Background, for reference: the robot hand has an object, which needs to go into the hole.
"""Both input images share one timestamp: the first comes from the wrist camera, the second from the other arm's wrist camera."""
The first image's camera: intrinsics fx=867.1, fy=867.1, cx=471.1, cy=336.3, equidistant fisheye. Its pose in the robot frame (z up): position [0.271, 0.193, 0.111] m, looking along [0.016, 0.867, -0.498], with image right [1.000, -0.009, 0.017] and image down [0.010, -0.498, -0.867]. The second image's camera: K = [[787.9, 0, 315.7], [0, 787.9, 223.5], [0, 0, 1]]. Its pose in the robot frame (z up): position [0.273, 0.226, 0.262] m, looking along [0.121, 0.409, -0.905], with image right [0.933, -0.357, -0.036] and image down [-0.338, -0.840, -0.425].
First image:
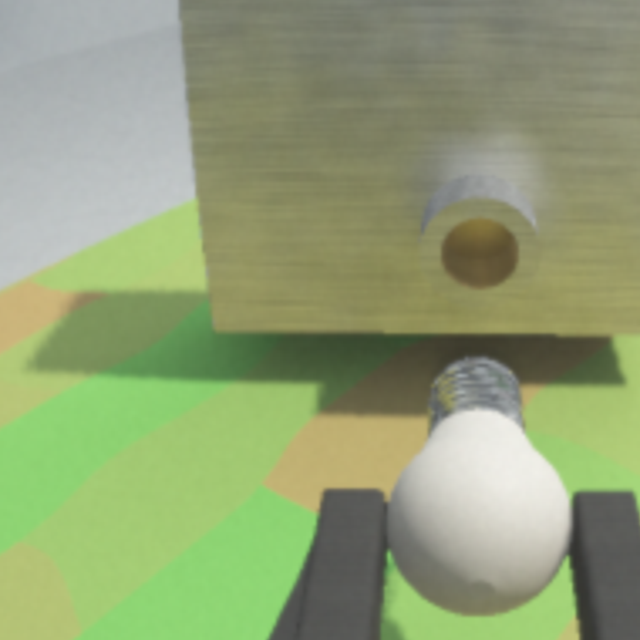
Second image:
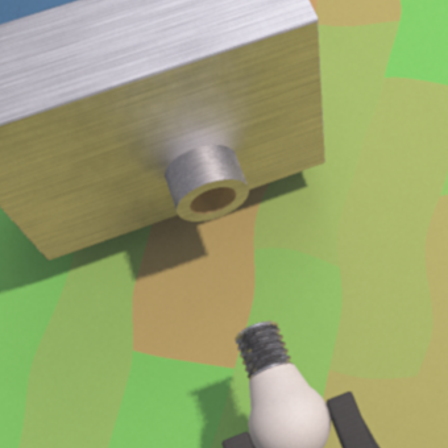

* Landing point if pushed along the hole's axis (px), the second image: (210, 206)
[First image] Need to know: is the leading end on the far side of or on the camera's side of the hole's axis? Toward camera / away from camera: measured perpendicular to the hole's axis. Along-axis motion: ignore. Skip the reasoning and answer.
Far side
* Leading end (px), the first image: (475, 395)
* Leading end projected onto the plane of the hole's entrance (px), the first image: (472, 268)
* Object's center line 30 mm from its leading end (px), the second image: (291, 427)
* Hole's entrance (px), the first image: (479, 254)
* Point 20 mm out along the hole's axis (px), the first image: (482, 302)
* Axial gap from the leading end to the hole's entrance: 44 mm
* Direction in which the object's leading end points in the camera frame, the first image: [-0.01, -0.50, 0.87]
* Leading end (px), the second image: (256, 331)
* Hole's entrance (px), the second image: (213, 200)
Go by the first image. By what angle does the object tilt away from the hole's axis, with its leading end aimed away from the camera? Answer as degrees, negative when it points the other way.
0
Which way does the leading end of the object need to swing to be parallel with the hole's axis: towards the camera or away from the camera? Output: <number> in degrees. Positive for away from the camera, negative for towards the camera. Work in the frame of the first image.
0
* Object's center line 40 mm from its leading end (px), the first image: (480, 590)
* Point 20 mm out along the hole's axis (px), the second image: (233, 255)
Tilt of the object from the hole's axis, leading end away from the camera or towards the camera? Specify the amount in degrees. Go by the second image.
0°
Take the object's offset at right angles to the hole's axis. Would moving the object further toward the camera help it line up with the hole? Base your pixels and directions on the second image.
Yes
